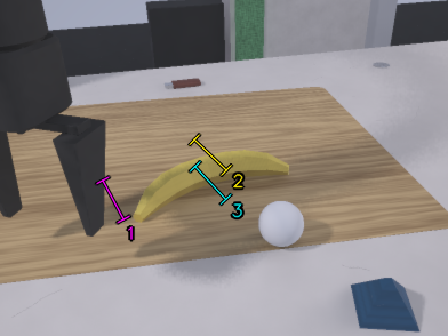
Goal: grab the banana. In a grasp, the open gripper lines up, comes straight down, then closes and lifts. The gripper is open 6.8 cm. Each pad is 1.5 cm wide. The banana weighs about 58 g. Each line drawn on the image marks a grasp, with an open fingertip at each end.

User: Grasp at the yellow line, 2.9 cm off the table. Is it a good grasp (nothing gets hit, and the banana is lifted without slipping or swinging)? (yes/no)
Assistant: no
